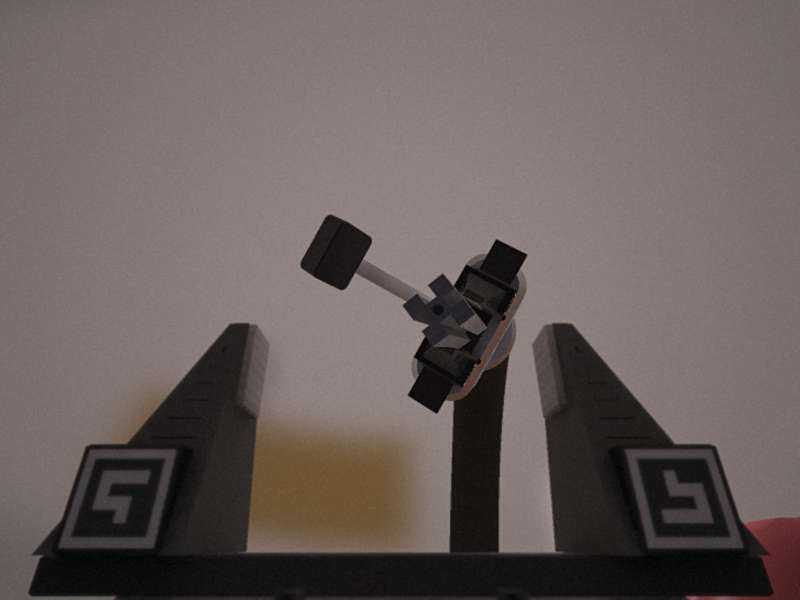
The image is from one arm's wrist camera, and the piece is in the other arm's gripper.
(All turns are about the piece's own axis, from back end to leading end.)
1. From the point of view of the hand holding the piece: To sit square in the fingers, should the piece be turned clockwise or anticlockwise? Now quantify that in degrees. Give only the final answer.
clockwise, 23°

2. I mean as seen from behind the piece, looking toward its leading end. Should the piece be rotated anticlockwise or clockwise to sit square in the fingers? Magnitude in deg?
clockwise, 23°
